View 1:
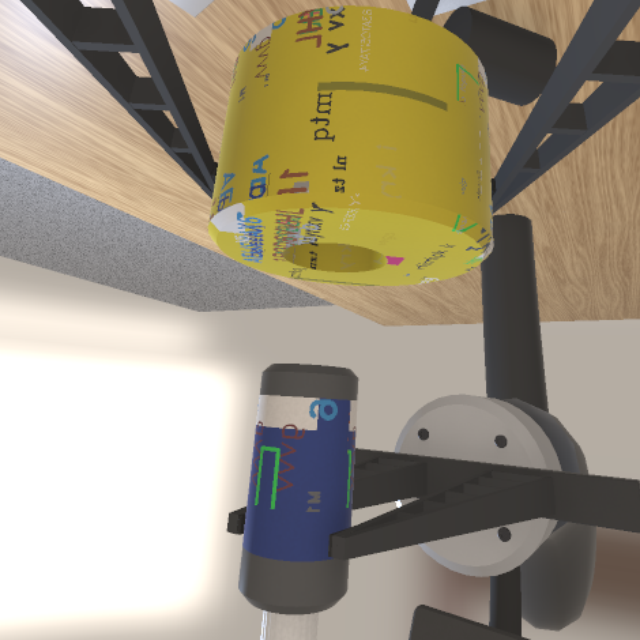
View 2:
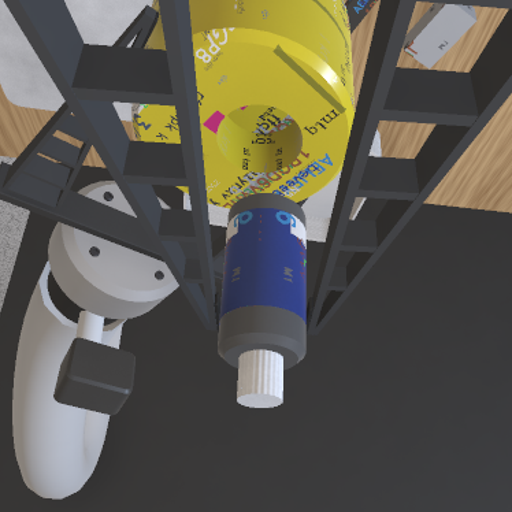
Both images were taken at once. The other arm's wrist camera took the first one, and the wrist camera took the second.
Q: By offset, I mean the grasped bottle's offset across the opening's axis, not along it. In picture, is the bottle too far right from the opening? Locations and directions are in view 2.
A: Yes
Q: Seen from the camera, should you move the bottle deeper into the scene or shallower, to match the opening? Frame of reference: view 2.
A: Shallower
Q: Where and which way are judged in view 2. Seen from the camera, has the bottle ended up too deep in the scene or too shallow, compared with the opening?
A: Too deep
